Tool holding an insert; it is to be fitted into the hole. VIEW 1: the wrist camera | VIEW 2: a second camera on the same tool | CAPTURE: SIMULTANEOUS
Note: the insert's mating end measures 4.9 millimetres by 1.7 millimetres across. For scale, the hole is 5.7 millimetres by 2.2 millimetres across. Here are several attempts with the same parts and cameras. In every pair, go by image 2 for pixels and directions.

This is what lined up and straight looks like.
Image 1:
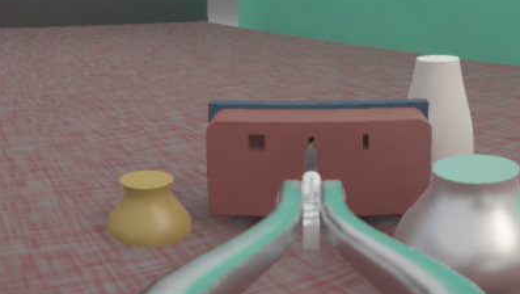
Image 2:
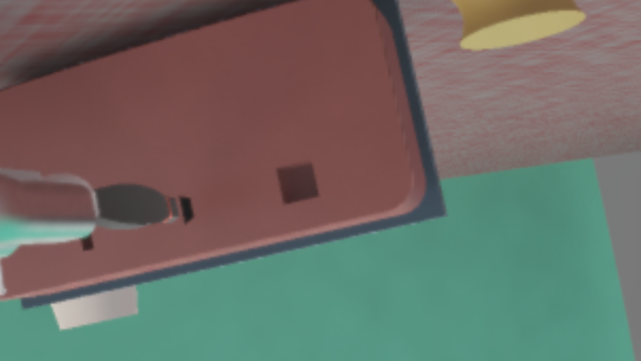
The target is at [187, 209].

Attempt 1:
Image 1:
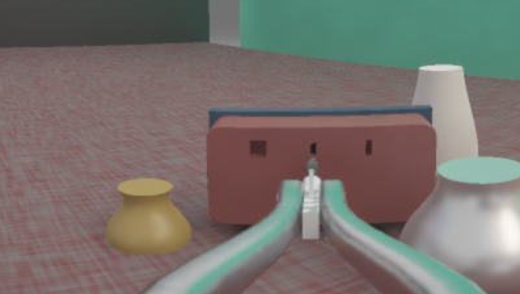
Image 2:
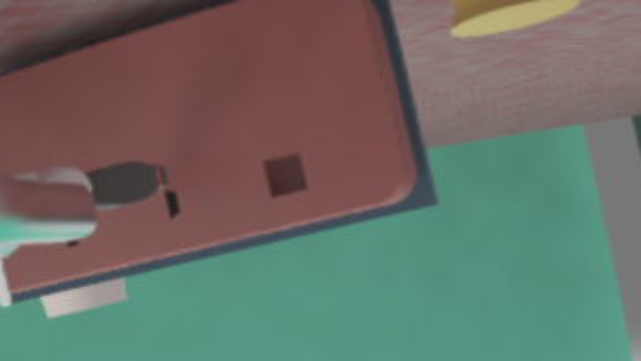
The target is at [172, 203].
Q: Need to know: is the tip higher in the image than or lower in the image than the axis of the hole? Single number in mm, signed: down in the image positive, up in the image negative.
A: -4.9
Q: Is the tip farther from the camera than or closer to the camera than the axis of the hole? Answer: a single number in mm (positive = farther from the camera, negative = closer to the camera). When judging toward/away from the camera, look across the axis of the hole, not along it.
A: 0.8
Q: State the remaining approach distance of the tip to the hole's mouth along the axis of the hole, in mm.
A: 2.8 mm

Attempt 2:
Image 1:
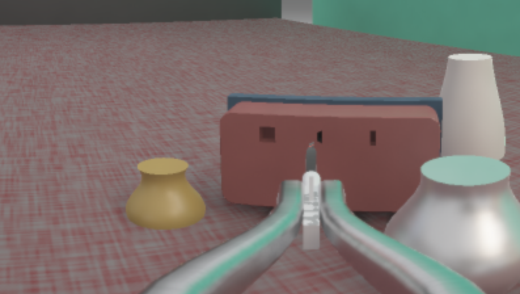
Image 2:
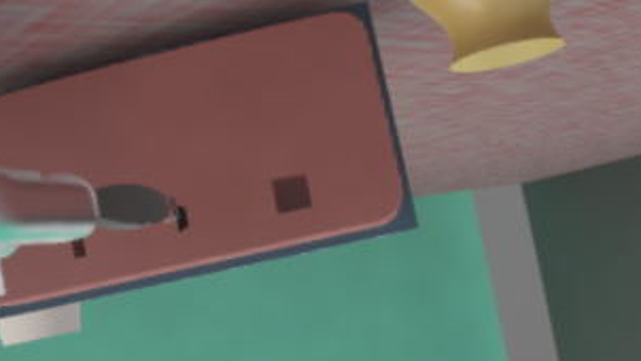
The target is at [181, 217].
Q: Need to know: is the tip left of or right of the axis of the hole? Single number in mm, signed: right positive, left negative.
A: 1.3
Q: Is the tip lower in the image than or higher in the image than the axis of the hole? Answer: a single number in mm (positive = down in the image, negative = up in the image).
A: -1.1
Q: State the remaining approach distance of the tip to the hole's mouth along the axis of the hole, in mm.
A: 12.4 mm

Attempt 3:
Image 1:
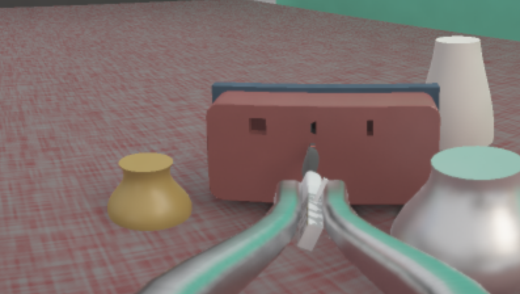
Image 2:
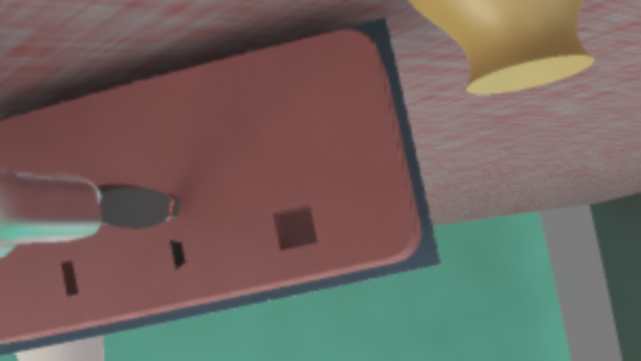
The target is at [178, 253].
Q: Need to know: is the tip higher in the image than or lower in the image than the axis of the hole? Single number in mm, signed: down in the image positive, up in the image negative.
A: -8.0
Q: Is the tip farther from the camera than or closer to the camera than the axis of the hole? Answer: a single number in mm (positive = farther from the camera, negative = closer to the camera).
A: 1.8
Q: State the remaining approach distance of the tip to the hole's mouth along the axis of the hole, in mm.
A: 0.4 mm

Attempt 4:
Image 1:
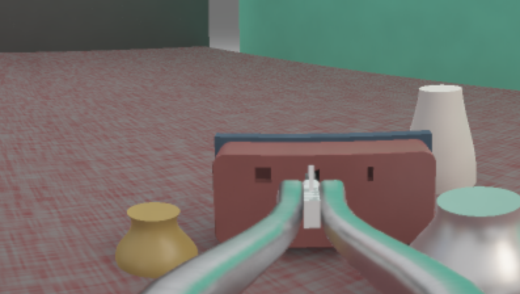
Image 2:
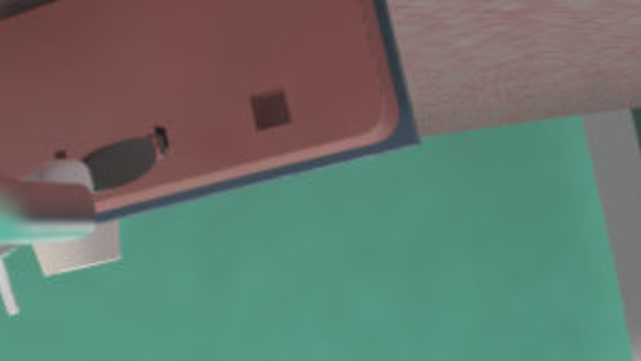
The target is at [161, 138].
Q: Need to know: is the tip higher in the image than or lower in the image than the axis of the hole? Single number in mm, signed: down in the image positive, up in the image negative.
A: 1.3
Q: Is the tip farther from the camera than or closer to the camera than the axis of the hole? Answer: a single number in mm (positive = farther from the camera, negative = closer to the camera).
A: -3.5
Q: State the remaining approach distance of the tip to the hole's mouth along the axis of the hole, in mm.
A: 9.1 mm

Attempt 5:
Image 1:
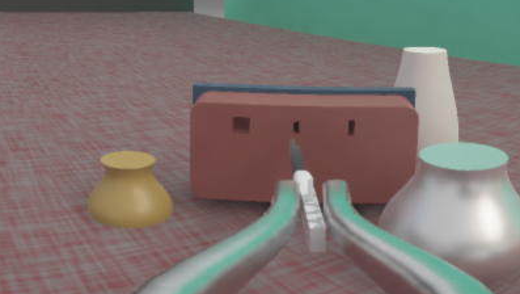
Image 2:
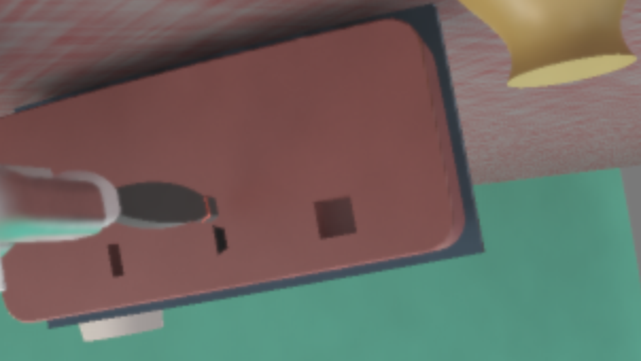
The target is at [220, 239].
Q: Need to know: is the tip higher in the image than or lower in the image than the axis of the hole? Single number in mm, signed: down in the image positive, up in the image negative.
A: -5.6
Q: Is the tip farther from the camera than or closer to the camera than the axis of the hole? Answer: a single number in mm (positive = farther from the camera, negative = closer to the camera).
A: -0.6
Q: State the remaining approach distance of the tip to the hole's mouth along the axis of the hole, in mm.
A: 5.3 mm
